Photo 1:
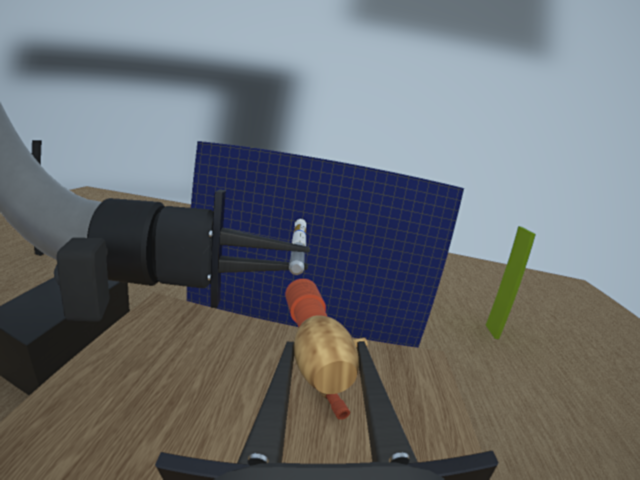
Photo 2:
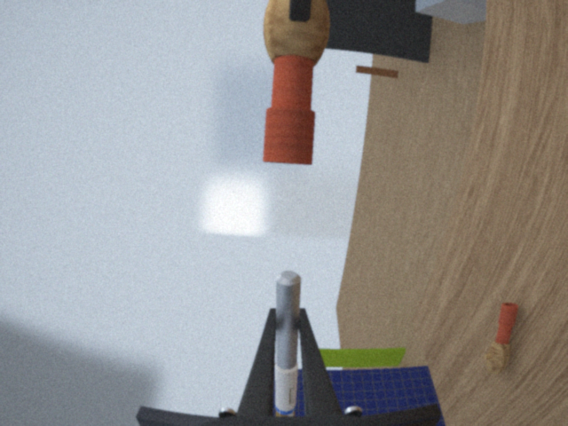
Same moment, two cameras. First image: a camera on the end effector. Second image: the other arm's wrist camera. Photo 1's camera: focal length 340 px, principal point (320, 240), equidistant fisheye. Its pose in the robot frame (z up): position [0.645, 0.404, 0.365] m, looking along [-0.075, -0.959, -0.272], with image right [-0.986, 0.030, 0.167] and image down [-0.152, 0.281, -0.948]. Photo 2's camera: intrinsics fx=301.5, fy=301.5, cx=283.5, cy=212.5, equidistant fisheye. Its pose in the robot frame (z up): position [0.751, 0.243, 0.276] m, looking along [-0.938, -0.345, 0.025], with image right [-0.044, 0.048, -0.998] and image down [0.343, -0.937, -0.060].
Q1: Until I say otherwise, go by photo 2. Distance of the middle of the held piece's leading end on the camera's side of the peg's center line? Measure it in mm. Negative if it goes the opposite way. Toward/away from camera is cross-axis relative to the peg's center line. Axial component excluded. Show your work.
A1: Photo 2: leading end at (287, 163), peg at (288, 274)
Photo 1: leading end at (301, 293), peg at (296, 268)
Let g be the gap along the axis, d the offset away from photo 2's camera, and s the offset to the right in photo 2
s ≈ -1.2 mm
In photo 2 it looks 42.1 mm out along the axis: 0.85 g + 0.53 d = 42.1
In photo 1 it looks 4.3 mm across the axis (right is positive): 1.0 d - 0.04 s = 4.3
Solving: g = 46.9 mm, d = 4.3 mm
So: -4.3
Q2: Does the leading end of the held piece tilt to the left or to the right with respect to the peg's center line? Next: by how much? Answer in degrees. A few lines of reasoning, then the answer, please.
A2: Leading end at (287, 163)
50 mm back along its center line: (295, 42)
If it were straight, that would be at (288, 34)
The difference has a component of 6.5 px to the right
At about 2.59 px/mm, that's 6.5 / 2.59 = 2.5 mm
Its rear end leans asin(2.5 / 50) = 3° that way, so its leading end points to the left
So: Left, 3°
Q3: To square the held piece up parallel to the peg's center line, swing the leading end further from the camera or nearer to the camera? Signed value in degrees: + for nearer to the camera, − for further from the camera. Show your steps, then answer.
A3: If it were straight, the held piece would be seen about 79° from end-on
It's seen about 91° from end-on
Its rear end leans 91 - 79 = 12° further from the camera, so its leading end points nearer to the camera
So: -12
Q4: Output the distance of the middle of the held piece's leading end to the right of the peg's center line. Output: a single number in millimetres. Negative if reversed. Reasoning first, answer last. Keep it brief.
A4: Leading end at (287, 163), peg at (288, 274)
Gap along the axis ≈ 46.9 mm
Pushed straight on, it lands at (285, 269)
Its miss has a component of 2.8 px to the left
Scale that way ≈ 2.29 px/mm
Offset = 2.8 / 2.29 = 1.2 mm
So: -1.2
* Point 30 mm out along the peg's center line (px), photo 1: (295, 283)
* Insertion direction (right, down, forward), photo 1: [-0.04, -0.24, 0.97]
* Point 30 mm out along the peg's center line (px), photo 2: (289, 208)
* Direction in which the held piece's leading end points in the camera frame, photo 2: [-0.06, 0.99, 0.15]
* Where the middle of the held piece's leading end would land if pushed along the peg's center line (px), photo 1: (302, 267)
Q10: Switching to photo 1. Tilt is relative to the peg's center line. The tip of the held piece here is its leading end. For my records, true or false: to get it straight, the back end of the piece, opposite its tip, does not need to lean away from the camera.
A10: True
